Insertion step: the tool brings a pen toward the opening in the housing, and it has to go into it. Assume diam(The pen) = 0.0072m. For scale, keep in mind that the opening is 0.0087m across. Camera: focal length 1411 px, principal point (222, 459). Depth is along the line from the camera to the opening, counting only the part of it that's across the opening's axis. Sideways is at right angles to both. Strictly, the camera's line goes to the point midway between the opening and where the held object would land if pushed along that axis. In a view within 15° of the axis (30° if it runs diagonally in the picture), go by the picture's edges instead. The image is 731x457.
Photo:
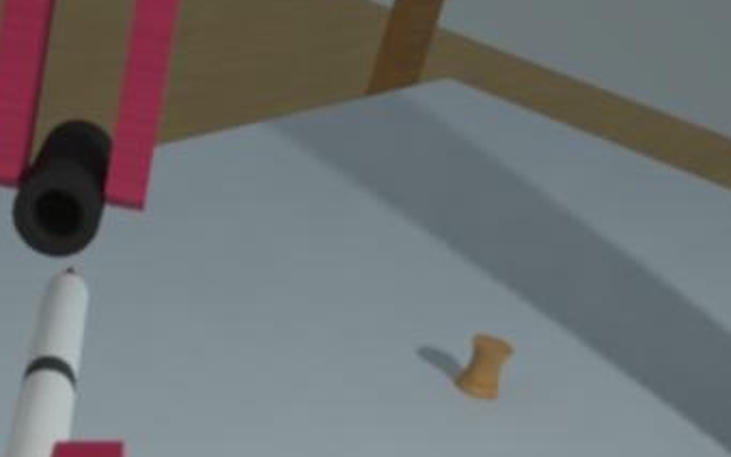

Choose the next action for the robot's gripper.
Shift the pen 5.5 mm to the left and 7.1 mm nearer to the camera. Then guide it straight in.

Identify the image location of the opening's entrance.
(56, 215)

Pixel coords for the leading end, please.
(71, 269)

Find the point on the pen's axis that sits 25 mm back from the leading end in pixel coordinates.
(63, 310)

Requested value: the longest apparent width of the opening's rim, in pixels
50

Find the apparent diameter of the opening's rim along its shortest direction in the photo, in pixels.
47

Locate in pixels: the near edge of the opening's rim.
(64, 192)

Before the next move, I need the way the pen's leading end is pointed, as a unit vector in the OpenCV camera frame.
[-0.05, -0.39, 0.92]

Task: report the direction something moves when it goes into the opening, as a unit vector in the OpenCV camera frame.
[-0.01, -0.41, 0.91]

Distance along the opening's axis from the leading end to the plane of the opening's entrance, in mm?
4.6 mm

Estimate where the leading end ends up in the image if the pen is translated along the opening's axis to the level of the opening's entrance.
(73, 262)

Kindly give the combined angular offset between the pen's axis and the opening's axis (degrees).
2
